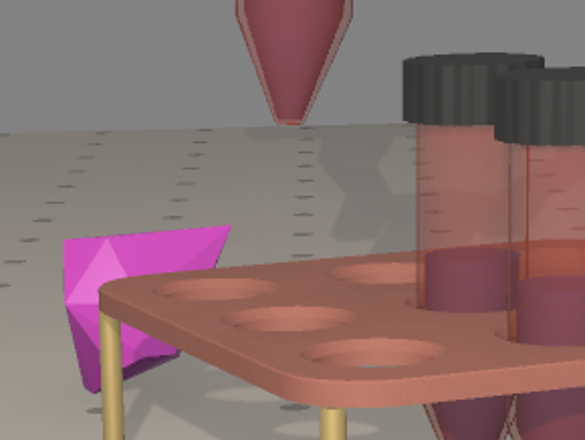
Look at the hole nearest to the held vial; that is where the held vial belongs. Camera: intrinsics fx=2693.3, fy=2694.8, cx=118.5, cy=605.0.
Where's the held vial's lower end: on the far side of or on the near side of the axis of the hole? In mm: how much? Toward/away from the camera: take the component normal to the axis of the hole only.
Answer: Hard to tell from this view: somewhere between 9.0 mm to the near side and 1.0 mm to the far side. I'd look again from closer, or from another side.
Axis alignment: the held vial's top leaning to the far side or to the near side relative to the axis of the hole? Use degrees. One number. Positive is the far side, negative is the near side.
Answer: 2
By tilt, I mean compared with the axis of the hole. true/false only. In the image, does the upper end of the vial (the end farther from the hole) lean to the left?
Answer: false
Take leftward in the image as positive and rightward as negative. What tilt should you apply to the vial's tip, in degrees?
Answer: -3°
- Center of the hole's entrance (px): (289, 318)
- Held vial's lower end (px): (289, 123)
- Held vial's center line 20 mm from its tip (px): (293, 21)
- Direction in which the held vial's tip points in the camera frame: [-0.02, 0.97, 0.26]
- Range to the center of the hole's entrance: 56.2 cm
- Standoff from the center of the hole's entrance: 40.5 mm
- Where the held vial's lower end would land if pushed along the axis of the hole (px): (292, 322)
